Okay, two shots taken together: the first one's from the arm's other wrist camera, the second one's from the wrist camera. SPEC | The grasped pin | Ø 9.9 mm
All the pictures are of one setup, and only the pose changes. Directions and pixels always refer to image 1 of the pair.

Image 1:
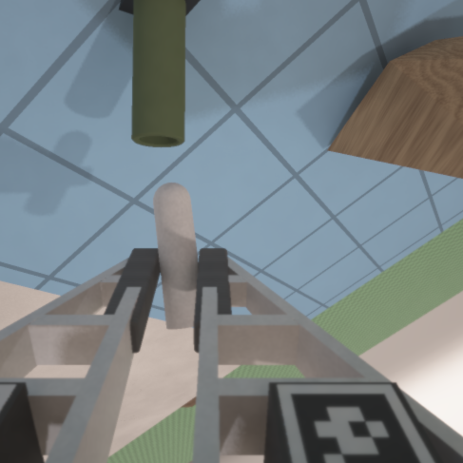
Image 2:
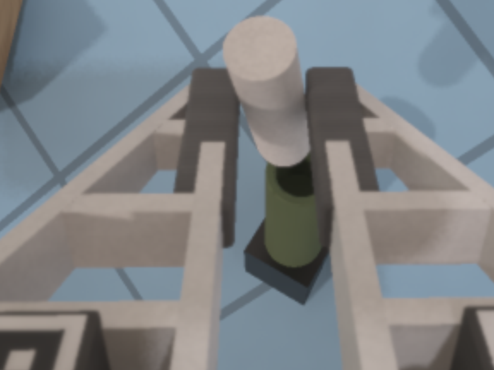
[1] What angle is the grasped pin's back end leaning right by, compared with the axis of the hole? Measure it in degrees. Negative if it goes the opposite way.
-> 6.7

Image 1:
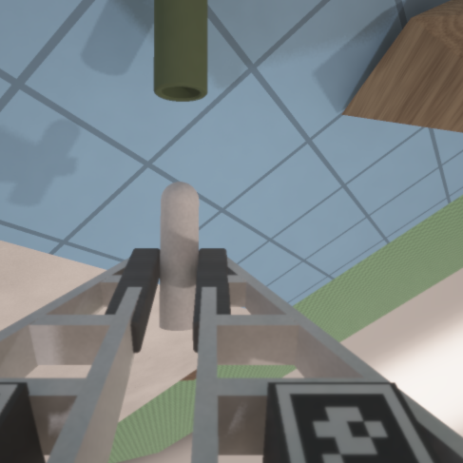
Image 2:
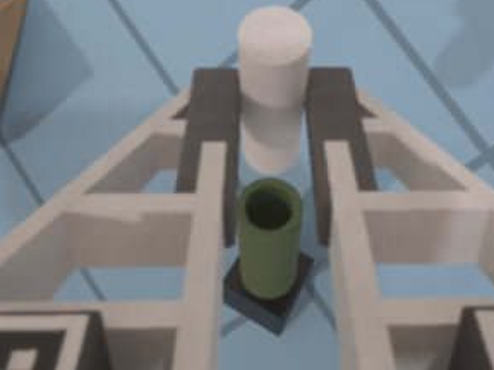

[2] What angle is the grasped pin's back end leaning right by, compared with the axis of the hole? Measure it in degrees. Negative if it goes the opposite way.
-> -0.5
